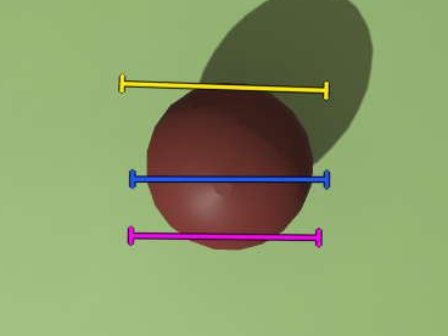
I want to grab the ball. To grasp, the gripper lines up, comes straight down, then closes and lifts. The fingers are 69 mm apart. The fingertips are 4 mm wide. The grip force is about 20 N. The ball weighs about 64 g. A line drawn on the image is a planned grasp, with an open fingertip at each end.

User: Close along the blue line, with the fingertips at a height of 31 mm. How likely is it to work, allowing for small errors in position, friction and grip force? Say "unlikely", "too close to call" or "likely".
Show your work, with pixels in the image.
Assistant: Open fingertips: [132, 179] and [326, 179]
Way in: clear.
The fingers overlap it by 27 mm from their tips.
Width at the pads: 58 mm
Once gripped, the pads press on it about 10° from head-on.
Weight: about 64 g
Center of mass: [230, 167], 4 mm horizontally from the middle of where it's gripped
The pads can hold that.
Answer: likely
